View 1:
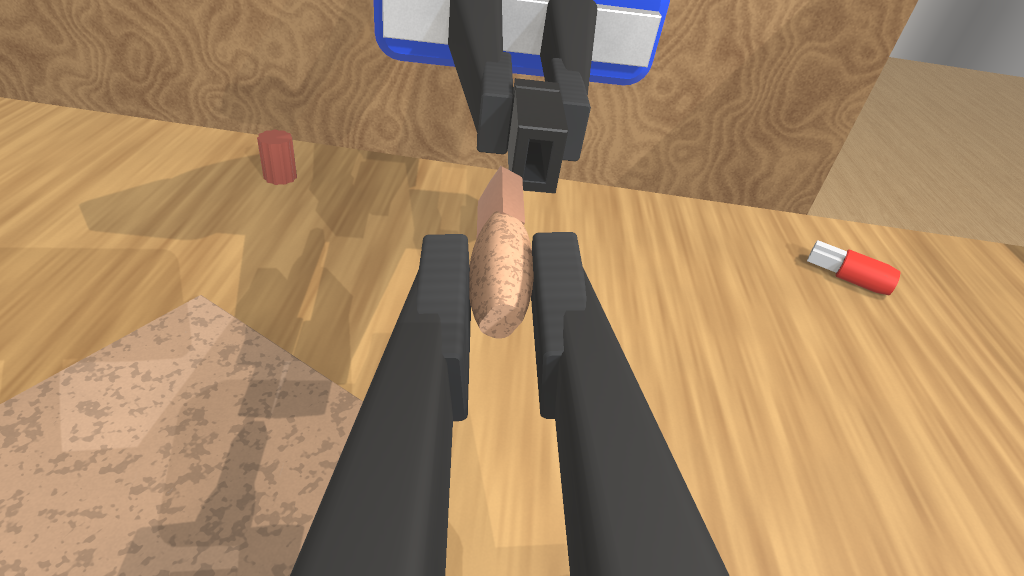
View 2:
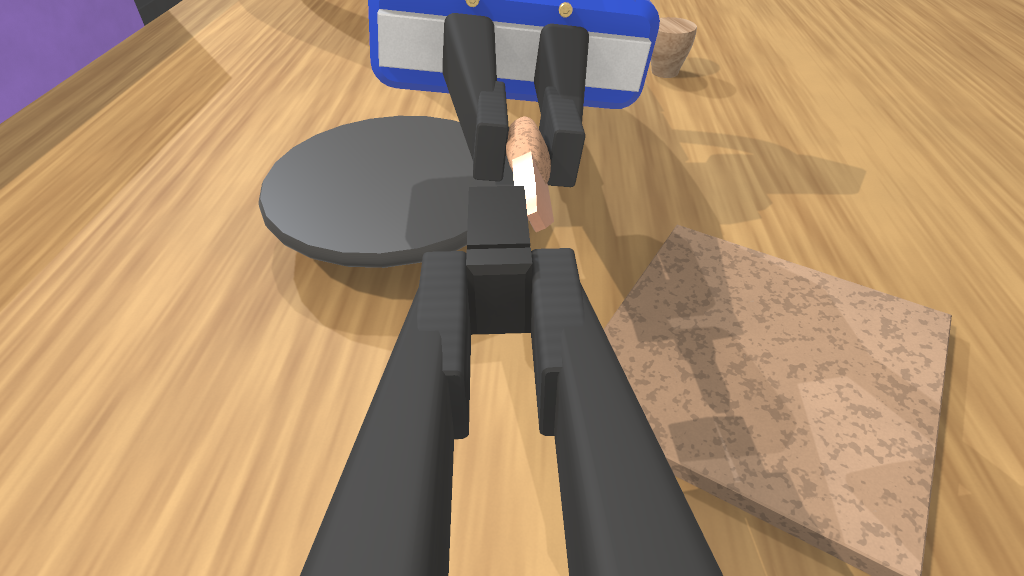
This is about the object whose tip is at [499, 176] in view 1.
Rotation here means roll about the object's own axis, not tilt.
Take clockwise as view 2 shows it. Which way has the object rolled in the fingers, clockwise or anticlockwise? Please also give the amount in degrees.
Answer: anticlockwise, 32°

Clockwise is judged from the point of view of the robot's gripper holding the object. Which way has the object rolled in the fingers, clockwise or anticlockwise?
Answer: clockwise

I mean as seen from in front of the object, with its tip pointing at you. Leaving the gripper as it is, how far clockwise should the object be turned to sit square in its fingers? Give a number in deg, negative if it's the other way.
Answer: 32

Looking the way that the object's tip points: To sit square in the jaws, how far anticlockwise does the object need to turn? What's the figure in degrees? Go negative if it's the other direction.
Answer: 32
